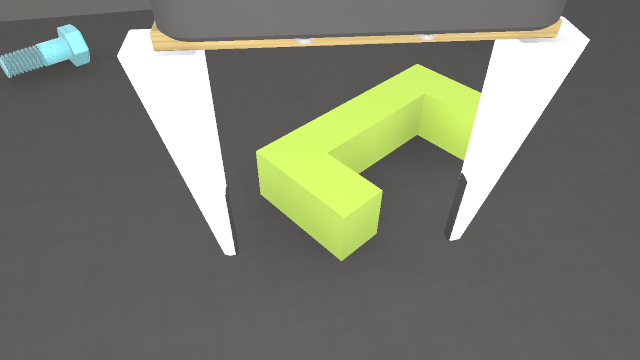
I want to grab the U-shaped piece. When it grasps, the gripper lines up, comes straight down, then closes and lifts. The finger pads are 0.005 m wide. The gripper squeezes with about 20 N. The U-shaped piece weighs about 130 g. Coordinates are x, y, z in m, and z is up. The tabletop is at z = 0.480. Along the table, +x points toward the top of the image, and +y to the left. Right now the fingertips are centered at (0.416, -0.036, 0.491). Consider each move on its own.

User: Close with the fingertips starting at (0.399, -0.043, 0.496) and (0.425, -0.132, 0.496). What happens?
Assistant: The fingers miss it, and close on air.

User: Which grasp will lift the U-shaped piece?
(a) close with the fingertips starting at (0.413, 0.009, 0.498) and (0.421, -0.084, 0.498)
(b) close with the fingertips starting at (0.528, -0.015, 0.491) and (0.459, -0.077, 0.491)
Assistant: (b)

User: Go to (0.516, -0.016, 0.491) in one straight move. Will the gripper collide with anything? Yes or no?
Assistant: Yes
